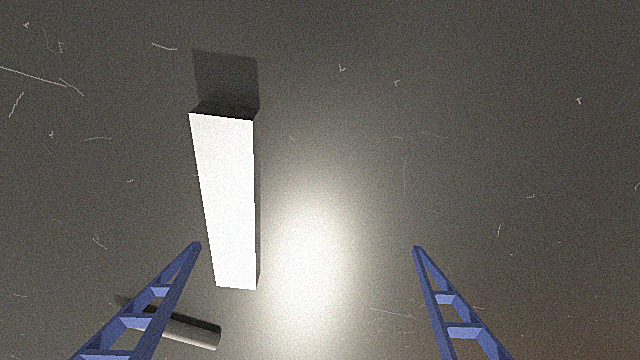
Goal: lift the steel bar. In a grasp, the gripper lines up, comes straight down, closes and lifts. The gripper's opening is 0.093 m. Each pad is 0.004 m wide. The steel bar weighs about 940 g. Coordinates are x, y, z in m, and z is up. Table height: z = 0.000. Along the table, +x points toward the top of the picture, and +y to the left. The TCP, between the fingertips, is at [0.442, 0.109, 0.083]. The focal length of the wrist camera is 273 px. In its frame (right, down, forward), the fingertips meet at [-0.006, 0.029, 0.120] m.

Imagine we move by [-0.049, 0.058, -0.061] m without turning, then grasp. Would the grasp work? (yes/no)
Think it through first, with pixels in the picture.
Open fingertips: [172, 224] and [298, 226]
Their height above the table: 0.022 m
Way in: clear.
Between the pads: nothing. They close 0.002 m short of it.
Answer: no

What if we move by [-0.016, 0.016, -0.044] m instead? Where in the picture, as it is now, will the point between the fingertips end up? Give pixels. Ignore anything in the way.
[285, 207]

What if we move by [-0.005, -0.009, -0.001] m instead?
[325, 253]
